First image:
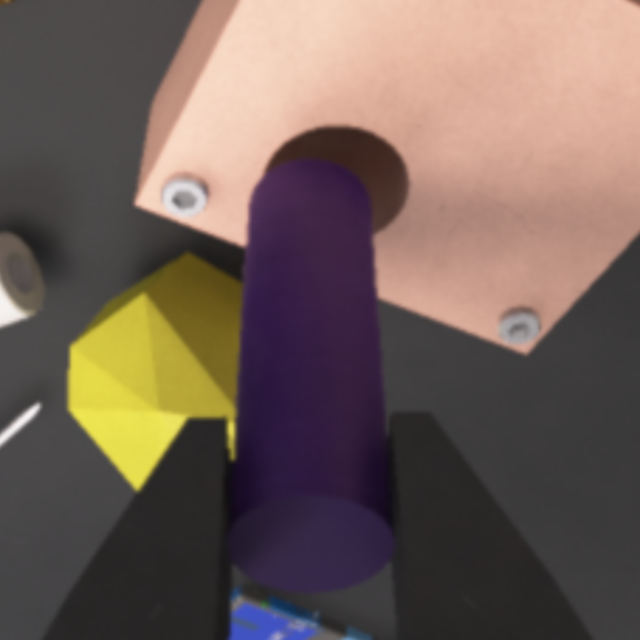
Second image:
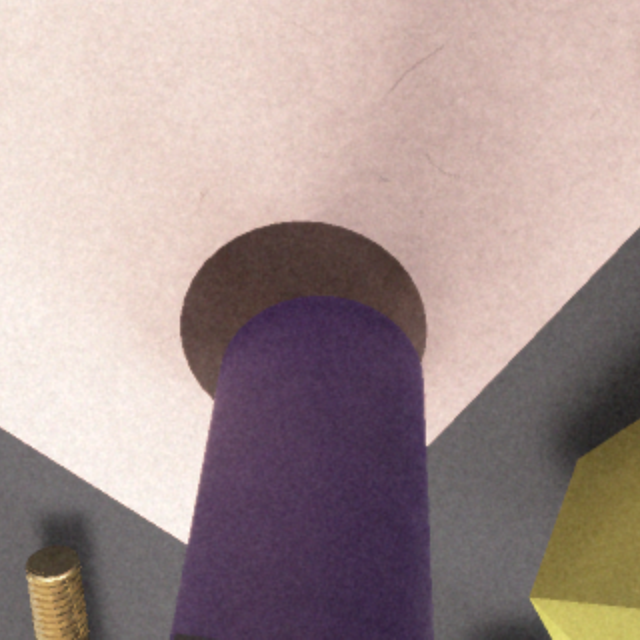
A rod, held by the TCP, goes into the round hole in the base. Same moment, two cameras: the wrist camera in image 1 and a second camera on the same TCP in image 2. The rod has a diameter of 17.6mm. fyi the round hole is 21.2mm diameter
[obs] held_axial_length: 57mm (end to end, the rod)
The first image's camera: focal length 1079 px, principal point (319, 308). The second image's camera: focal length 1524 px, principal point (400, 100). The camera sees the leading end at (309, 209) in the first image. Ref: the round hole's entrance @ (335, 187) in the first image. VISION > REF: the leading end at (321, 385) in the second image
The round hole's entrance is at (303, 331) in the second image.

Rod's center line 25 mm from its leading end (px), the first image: (310, 332)
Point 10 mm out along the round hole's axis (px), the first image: (337, 232)
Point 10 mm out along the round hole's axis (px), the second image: (297, 396)
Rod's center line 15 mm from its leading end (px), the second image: (313, 494)
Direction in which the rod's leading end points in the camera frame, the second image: [-0.01, -0.39, 0.92]
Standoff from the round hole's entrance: 2.0 mm
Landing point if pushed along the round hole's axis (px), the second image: (322, 372)
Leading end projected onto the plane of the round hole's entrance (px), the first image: (309, 200)

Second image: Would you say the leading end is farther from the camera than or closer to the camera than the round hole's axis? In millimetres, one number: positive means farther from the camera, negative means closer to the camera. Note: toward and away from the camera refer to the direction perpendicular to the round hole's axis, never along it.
3.9

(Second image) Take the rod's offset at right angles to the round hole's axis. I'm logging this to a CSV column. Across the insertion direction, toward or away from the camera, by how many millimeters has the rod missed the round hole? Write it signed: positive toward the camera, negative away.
-3.9

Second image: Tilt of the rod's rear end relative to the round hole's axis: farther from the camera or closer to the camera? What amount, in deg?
1° farther

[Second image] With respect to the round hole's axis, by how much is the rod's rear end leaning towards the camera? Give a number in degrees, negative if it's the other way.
-1

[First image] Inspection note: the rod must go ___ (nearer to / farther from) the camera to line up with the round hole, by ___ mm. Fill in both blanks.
Nearer to, 2.2 mm

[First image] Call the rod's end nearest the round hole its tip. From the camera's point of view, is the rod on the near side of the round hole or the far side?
The far side.
